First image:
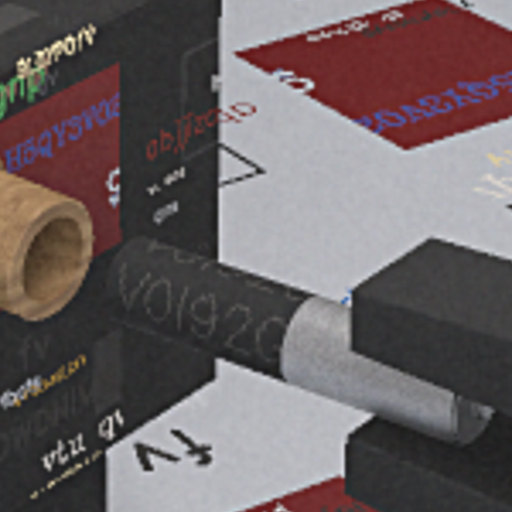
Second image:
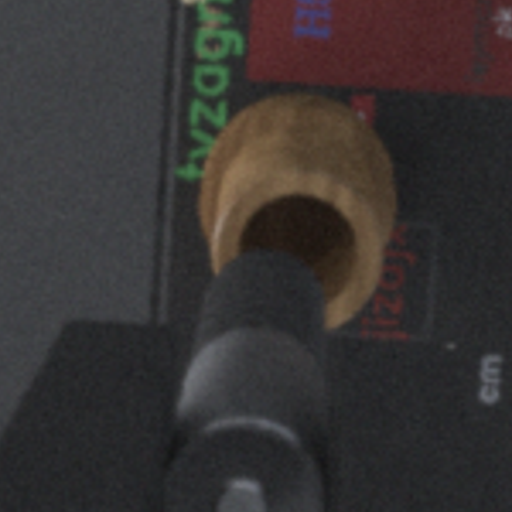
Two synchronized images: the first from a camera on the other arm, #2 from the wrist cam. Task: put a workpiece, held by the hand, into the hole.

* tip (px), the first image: (127, 278)
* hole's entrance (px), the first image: (52, 260)
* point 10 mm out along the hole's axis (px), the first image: (116, 287)
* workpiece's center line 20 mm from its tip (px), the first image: (276, 330)
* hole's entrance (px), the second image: (297, 253)
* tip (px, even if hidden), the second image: (265, 308)
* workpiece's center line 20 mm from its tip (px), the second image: (256, 382)
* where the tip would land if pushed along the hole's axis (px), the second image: (267, 262)
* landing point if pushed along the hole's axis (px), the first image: (46, 244)
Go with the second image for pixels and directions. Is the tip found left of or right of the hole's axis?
left
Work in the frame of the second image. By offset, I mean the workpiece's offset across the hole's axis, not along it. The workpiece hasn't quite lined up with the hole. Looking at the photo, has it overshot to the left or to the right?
It has overshot to the left.
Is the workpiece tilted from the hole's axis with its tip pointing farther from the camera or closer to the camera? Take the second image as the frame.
farther
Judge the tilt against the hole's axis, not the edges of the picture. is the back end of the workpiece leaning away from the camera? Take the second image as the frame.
no
